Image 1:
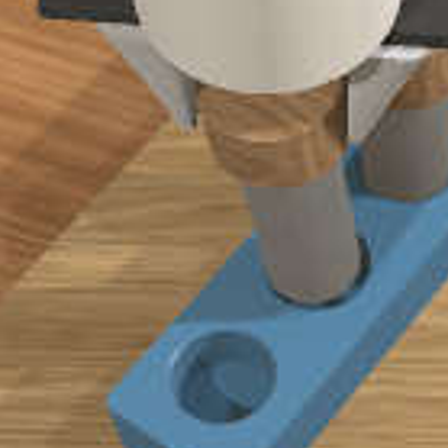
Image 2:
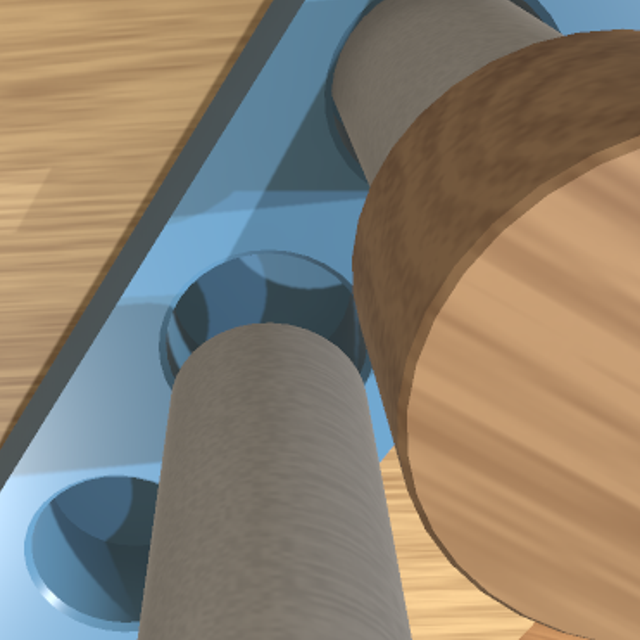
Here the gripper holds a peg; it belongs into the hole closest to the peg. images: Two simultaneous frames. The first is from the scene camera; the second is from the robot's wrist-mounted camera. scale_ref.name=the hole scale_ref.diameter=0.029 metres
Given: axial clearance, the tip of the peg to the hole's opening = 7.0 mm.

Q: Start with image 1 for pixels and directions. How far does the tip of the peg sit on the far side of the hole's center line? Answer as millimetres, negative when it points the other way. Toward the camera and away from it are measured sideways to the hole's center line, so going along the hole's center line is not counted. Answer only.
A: -4.2
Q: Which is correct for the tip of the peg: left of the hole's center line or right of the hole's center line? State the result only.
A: left
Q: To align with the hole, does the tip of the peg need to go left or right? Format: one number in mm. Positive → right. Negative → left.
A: 1.1
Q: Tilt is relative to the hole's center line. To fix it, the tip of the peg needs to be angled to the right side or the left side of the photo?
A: It needs to be angled to the left side.
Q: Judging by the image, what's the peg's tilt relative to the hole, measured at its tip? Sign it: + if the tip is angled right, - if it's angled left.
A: 2°
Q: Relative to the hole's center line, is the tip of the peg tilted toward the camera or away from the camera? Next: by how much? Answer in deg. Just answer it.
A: 1 degree away
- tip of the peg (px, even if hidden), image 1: [313, 264]
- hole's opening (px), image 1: [317, 263]
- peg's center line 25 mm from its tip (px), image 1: [302, 219]
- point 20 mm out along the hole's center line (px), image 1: [312, 227]
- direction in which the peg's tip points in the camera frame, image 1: [0.07, 0.51, 0.86]
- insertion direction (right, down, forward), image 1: [0.03, 0.53, 0.85]
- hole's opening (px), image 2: [266, 348]
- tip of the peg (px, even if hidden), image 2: [268, 401]
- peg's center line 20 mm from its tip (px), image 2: [270, 494]
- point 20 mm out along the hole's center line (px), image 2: [274, 428]
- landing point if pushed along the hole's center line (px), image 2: [265, 374]
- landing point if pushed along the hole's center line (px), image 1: [315, 276]
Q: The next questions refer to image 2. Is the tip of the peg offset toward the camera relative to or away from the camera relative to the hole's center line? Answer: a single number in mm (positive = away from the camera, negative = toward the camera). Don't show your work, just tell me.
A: 4.3
